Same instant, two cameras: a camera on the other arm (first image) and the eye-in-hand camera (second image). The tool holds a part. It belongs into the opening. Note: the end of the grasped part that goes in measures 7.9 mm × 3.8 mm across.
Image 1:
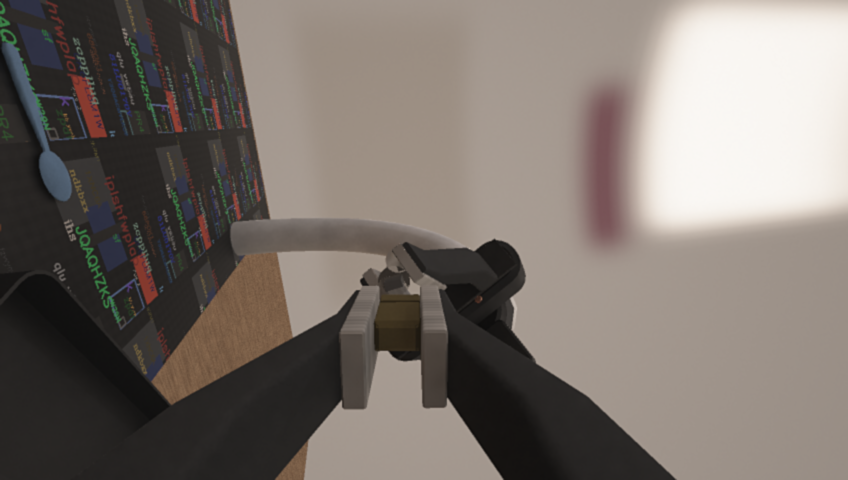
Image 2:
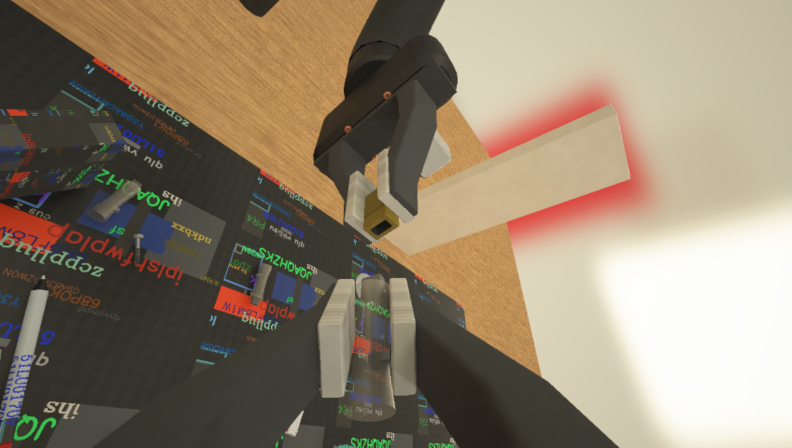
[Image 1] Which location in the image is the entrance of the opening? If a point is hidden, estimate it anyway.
(400, 306)
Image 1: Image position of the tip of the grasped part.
(393, 285)
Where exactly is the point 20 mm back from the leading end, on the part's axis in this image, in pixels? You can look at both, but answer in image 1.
(395, 272)
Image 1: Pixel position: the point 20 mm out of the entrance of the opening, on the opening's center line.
(402, 289)
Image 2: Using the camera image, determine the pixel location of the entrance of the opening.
(381, 228)
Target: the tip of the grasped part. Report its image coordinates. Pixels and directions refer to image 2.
(372, 278)
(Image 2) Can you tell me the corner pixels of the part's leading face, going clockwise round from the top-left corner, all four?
(361, 278), (380, 272), (384, 278), (365, 284)
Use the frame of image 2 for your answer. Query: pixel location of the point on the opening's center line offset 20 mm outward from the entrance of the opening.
(381, 262)
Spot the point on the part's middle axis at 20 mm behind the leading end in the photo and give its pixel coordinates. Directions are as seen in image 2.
(371, 325)
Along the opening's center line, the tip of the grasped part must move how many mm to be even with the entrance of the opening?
26 mm
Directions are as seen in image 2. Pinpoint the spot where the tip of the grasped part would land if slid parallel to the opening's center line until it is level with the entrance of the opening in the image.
(373, 232)
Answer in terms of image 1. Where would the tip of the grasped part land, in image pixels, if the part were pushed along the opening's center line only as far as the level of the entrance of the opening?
(389, 307)
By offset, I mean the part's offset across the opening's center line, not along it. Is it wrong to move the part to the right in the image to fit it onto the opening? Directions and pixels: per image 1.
No
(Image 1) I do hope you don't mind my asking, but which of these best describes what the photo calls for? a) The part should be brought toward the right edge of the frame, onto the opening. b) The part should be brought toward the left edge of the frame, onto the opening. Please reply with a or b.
a
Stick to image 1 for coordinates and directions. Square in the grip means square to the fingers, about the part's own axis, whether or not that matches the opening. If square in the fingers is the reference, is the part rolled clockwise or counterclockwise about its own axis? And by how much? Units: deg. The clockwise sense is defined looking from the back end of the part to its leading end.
23° counterclockwise
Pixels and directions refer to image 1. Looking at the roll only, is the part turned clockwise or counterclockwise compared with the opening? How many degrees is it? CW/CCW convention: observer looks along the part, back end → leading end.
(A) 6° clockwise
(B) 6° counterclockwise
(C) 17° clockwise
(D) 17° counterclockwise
C
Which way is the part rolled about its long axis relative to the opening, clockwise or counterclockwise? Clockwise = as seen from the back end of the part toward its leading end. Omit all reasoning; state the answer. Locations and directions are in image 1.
clockwise
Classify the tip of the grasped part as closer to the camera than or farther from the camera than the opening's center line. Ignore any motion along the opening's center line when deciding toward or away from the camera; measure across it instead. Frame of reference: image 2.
farther
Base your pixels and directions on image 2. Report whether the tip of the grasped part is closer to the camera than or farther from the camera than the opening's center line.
farther
